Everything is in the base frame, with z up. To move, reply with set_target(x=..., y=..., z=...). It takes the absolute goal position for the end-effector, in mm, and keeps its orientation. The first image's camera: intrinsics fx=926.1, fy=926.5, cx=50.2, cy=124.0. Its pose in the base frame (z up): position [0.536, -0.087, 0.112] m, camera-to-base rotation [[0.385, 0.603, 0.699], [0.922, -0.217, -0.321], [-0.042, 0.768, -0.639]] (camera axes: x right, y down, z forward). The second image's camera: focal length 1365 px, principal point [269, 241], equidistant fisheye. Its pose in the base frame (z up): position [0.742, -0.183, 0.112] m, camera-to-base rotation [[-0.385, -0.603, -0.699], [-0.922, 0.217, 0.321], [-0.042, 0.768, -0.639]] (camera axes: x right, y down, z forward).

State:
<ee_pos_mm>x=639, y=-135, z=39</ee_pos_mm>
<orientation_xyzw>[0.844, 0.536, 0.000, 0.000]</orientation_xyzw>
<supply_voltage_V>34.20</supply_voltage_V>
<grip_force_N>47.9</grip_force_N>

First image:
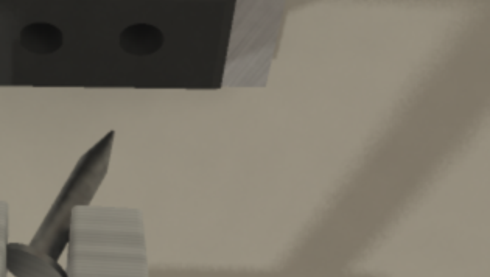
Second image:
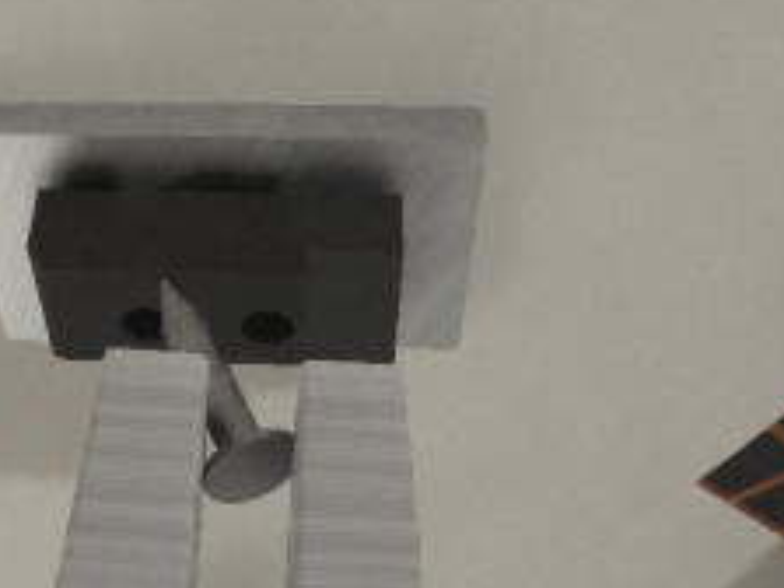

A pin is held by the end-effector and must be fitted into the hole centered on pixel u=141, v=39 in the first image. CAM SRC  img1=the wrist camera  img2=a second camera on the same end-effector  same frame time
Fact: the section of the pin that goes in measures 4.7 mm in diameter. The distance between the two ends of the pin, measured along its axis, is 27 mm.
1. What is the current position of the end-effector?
x=639, y=-135, z=39

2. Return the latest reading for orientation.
[0.844, 0.536, 0.000, 0.000]
